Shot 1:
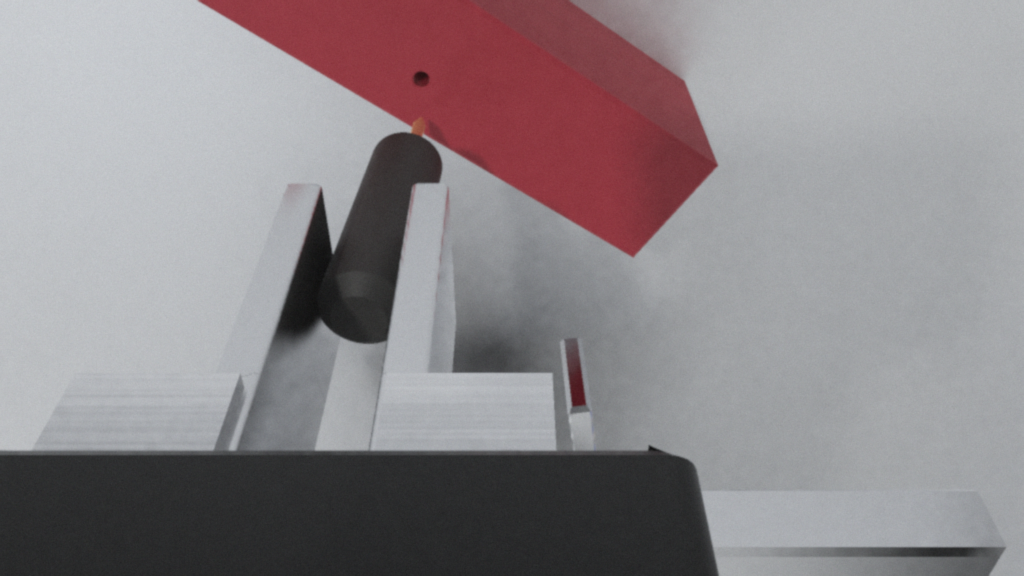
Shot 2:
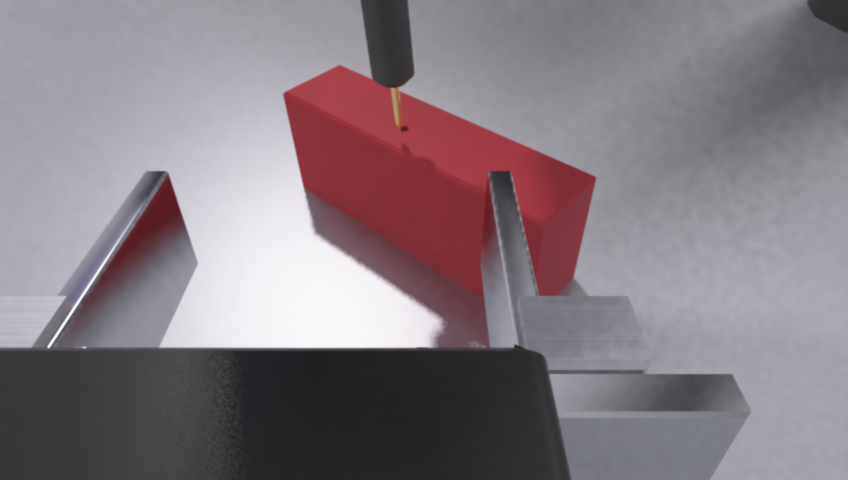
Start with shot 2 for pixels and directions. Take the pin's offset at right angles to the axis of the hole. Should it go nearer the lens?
No

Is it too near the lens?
Yes

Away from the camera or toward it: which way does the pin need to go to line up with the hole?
away

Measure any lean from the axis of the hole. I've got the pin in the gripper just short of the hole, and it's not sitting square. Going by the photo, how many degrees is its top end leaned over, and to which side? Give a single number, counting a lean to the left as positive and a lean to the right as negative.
3°

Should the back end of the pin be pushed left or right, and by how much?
Right, 3°

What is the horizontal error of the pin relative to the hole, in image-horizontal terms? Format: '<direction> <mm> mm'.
left 1 mm

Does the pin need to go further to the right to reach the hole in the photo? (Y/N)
Y
